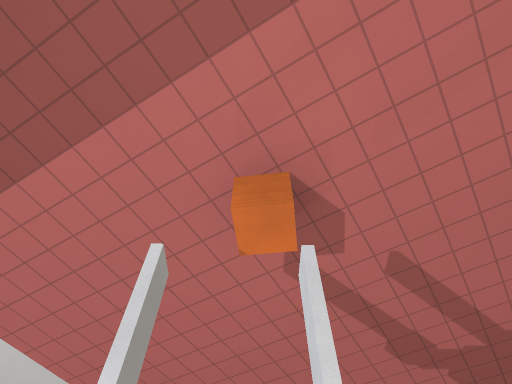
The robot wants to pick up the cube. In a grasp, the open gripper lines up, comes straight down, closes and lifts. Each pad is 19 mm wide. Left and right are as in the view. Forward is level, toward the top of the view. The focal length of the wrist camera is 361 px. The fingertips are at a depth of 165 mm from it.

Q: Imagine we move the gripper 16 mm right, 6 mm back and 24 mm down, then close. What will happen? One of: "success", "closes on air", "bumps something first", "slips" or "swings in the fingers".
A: closes on air

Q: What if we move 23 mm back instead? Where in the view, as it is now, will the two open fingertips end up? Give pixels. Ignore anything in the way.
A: (172, 293) and (296, 294)

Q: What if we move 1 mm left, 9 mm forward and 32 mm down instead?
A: (174, 203) and (292, 203)

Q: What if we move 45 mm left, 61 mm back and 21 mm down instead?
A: (112, 311) and (214, 312)

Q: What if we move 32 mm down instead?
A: (179, 217) and (293, 218)

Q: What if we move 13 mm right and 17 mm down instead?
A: (199, 235) and (322, 236)

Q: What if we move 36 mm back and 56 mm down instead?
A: (192, 241) and (287, 242)

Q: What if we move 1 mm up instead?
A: (165, 260) and (300, 261)

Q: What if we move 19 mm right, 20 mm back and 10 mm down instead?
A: (212, 274) and (332, 275)
